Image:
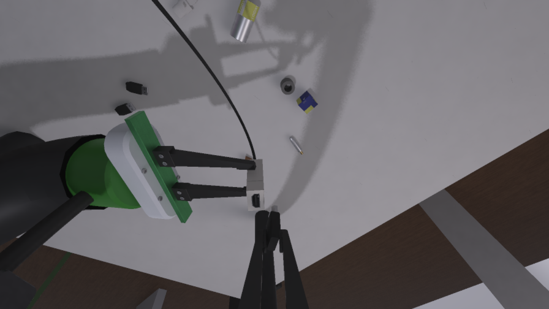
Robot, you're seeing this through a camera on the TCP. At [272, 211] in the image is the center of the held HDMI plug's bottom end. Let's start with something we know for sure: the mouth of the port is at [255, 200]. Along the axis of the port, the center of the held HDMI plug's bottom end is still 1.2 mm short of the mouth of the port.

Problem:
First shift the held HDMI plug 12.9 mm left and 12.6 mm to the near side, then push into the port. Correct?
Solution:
Not yet. Swing the held HDMI plug's tail end 3.4° right and 10.1° to the far side, pivoting on its tip. Roll it 15.1° counterclockwise, as seen from its tail end. Then make that move, and push it straight in.
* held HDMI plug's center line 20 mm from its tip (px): [272, 230]
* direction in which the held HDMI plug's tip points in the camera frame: [-0.01, -0.43, 0.90]
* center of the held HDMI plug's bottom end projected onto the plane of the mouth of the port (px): [272, 210]
